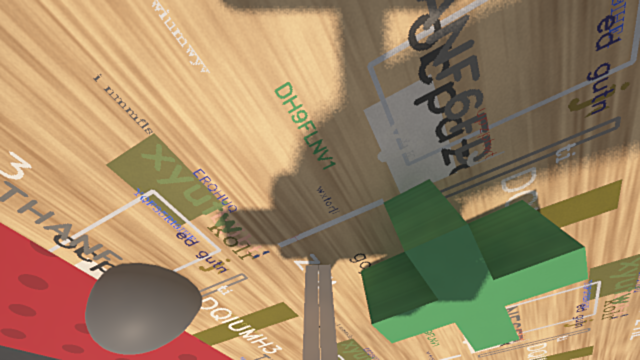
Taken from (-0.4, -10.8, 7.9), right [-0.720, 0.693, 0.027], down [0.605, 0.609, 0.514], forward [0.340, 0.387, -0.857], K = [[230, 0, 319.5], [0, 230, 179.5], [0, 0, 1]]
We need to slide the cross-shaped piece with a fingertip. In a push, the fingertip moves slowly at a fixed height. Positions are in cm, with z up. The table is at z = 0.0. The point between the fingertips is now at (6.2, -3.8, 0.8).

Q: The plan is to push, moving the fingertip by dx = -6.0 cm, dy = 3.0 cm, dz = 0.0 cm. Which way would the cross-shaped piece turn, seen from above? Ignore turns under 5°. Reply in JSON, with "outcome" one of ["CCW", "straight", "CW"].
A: {"outcome": "CW"}

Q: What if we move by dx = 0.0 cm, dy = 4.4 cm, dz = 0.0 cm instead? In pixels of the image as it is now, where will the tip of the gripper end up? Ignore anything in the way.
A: (373, 311)
